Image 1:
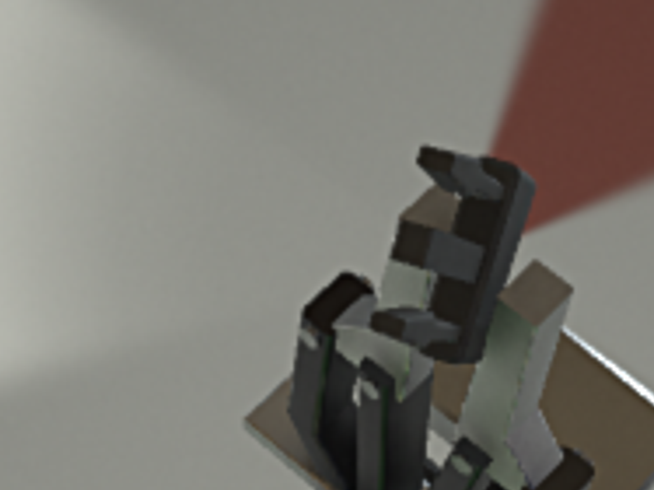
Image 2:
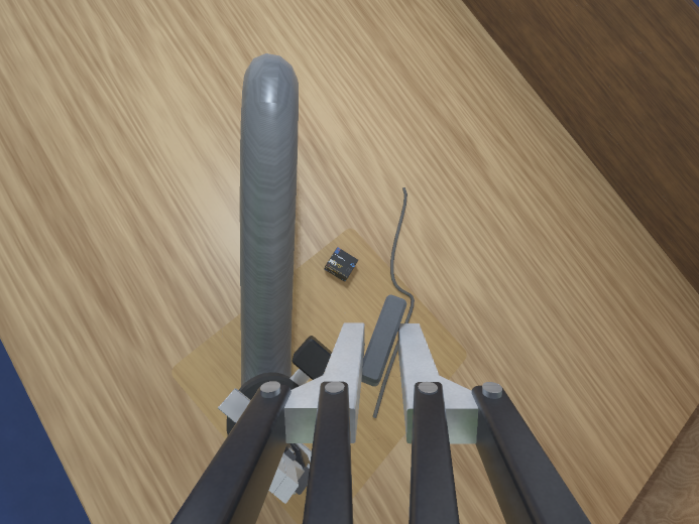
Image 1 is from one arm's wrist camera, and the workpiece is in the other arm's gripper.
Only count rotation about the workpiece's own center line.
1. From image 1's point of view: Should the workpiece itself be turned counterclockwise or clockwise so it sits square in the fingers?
Clockwise
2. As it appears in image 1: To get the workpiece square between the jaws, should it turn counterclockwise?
No
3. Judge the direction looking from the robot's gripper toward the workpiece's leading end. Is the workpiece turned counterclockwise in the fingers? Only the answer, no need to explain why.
No
